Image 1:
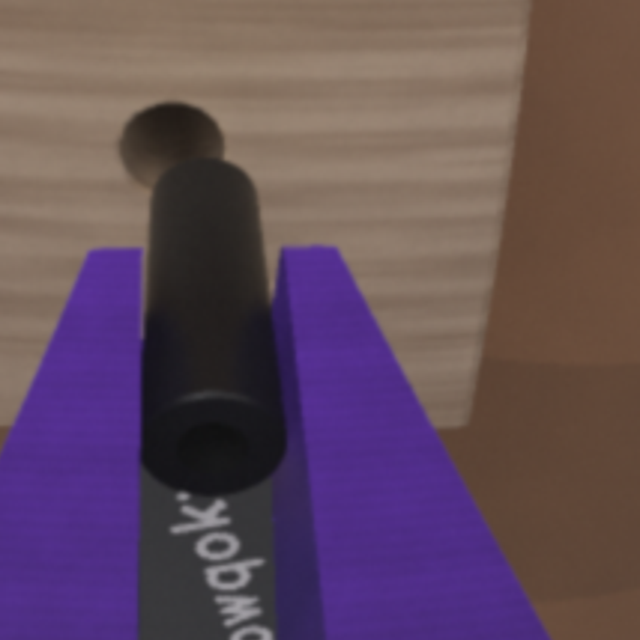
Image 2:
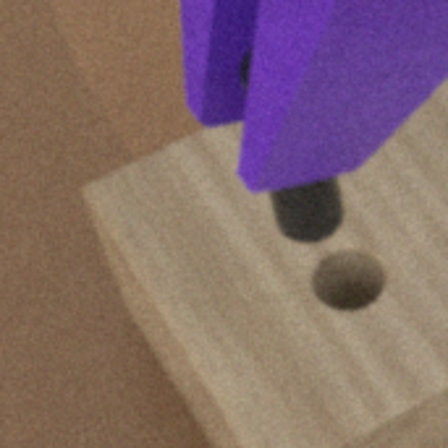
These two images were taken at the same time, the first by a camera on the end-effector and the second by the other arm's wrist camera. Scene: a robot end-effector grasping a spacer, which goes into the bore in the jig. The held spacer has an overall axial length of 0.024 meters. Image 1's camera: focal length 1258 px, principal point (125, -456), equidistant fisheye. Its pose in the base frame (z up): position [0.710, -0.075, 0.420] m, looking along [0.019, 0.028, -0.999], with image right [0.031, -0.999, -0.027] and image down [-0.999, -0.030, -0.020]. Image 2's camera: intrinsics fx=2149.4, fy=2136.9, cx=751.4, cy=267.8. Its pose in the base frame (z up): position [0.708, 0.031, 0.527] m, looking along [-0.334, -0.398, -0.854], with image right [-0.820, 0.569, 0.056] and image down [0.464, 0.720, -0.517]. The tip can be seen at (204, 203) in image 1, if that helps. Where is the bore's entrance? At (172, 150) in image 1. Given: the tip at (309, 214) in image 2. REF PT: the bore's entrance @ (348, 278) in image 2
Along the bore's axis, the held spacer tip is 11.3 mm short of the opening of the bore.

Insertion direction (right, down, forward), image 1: [0.03, 0.02, 1.00]
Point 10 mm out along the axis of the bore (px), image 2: (337, 225)
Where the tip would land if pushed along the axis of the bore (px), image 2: (322, 274)
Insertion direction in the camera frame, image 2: [-0.06, 0.52, 0.85]

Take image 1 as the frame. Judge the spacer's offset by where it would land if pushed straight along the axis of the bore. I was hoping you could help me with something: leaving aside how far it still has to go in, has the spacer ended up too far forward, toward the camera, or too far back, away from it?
forward

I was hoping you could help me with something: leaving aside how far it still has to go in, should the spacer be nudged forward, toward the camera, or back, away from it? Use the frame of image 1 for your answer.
back
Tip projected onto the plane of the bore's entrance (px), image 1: (199, 127)
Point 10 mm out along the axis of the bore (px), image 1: (173, 218)
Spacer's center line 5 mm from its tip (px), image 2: (303, 186)
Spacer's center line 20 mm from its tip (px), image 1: (210, 395)
